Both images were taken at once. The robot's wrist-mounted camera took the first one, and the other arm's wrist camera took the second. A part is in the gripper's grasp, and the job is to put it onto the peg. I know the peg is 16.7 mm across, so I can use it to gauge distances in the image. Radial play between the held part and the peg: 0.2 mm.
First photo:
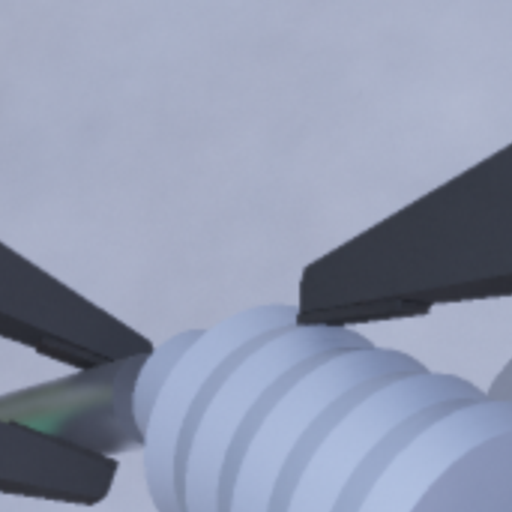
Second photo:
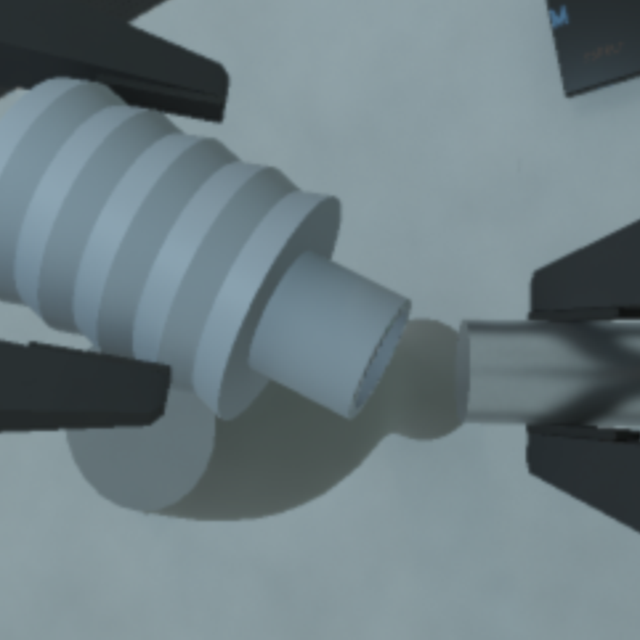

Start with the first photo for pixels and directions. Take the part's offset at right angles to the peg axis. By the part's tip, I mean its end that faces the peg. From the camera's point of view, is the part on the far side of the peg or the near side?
The near side

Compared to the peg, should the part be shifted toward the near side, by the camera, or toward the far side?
Toward the far side, 3 mm.

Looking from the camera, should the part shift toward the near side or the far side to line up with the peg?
Far side

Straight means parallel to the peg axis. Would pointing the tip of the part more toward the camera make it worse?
No

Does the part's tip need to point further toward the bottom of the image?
Yes

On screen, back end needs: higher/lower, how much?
Higher, 27°

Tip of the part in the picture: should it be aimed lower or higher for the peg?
lower
